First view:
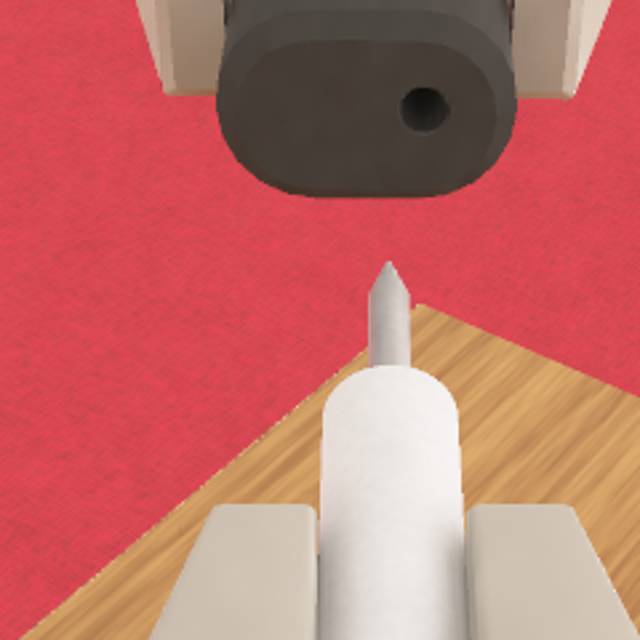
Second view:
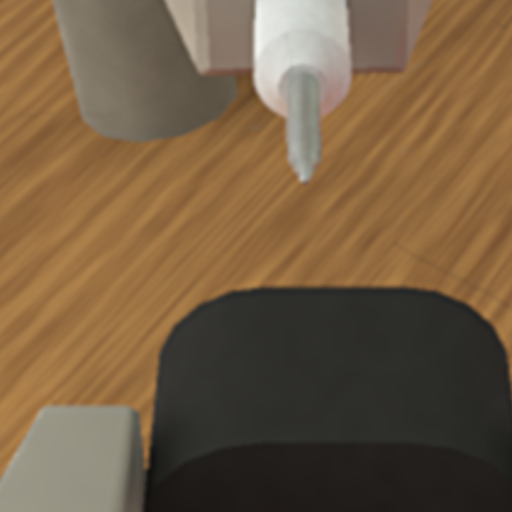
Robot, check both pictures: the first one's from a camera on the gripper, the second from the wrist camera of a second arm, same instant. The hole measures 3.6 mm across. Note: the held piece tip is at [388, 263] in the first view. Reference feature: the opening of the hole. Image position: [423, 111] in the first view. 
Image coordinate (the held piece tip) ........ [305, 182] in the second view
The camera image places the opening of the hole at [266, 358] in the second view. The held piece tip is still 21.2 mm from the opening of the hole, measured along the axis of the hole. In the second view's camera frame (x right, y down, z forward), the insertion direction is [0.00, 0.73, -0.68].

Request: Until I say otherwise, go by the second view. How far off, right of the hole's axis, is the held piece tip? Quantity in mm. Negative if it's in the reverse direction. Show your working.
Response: Tip at [305, 182], hole at [266, 358]
Gap along the axis ≈ 21.2 mm
Pushed straight in, it lands at [304, 362]
Its miss has a component of 37.8 px right
Scale that way ≈ 15.04 px/mm
Offset = 37.8 / 15.04 = 2.5 mm
Answer: 2.5
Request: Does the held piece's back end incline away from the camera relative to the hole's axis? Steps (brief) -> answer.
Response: Tip at [305, 182]
20 mm back along its center line: [302, 57]
If it were straight, that would be at [306, 50]
The difference has a component of 7.7 px away from the camera
At about 10.87 px/mm, that's 7.7 / 10.87 = 0.7 mm
Its back end leans asin(0.7 / 20) = 2° that way, so its tip points towards the camera
Answer: Yes
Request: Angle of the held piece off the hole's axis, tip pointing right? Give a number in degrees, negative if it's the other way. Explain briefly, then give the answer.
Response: Tip at [305, 182]
20 mm back along its center line: [302, 57]
If it were straight, that would be at [306, 50]
The difference has a component of 3.5 px left
At about 11.75 px/mm, that's 3.5 / 11.75 = 0.3 mm
Its back end leans asin(0.3 / 20) = 1° that way, so its tip points right
Answer: 1
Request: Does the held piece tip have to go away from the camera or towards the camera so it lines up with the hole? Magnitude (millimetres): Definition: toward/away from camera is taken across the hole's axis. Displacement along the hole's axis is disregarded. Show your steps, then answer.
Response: The second view: tip at [305, 182], hole at [266, 358]
The first view: tip at [388, 263], hole at [423, 111]
Let g be the gap along the axis, d the offset away from the second view's camera, and s the offset to the right in the second view
s ≈ 2.5 mm
In the second view it looks 13.3 mm out along the axis: 0.64 g - 0.77 d + 0.01 s = 13.3
In the first view it looks 9.6 mm out along the axis: 0.44 g + 0.9 d - 0.01 s = 9.6
Solving: g = 21.2 mm, d = 0.3 mm
Answer: 0.3 mm towards
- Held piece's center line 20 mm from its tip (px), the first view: [390, 453]
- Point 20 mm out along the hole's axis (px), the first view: [425, 249]
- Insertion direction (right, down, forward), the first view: [0.02, -0.70, 0.71]
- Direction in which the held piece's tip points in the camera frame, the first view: [0.00, -0.73, 0.68]
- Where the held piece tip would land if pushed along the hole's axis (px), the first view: [390, 115]
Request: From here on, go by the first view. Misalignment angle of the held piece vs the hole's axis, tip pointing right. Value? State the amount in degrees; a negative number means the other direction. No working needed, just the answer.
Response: -1
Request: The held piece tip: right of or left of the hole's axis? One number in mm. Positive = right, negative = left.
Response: -2.5
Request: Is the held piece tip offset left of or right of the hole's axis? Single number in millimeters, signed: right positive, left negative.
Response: -2.5
